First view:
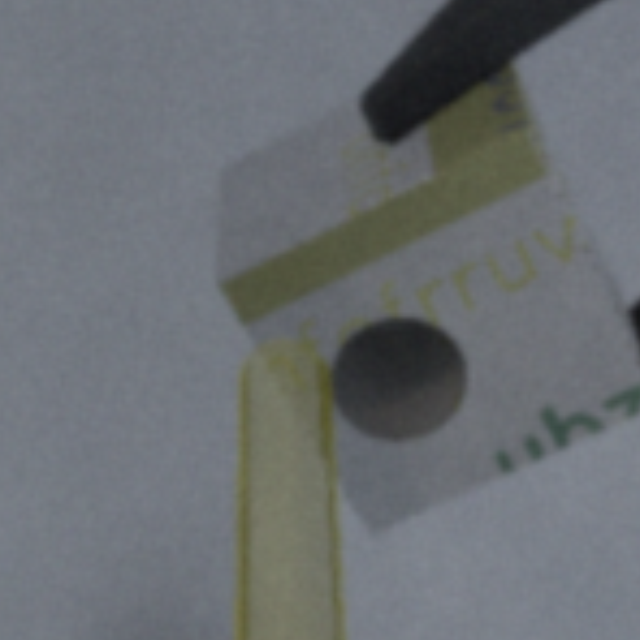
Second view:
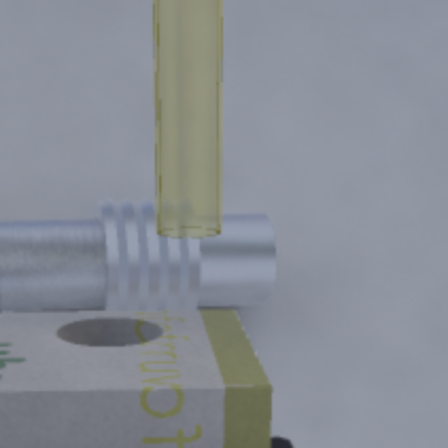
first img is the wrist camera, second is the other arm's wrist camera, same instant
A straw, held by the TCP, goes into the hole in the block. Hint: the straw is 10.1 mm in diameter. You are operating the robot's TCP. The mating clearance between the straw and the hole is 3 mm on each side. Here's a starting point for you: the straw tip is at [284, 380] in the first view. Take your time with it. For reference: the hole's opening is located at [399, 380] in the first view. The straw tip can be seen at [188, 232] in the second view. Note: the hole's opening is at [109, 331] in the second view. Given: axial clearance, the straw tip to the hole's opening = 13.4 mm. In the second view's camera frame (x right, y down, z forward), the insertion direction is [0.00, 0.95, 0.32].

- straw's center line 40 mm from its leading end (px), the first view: [289, 586]
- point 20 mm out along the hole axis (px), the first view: [410, 465]
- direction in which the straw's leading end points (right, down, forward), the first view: [-0.06, -0.64, 0.77]
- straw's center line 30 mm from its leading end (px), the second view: [187, 27]
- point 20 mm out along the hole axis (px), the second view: [107, 198]
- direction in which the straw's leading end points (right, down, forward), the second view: [0.01, 0.95, 0.31]
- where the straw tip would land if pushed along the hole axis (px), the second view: [188, 315]
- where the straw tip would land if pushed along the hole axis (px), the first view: [283, 325]
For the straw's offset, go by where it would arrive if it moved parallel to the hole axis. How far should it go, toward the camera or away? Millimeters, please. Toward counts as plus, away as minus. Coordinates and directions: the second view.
+9.0 mm
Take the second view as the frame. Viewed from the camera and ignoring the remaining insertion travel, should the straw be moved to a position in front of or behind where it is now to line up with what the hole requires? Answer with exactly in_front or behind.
in_front
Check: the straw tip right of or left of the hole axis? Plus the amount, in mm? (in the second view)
right, 12.2 mm
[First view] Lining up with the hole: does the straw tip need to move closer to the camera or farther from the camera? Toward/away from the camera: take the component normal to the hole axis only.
farther
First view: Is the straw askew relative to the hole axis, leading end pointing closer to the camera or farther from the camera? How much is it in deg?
closer, 1°
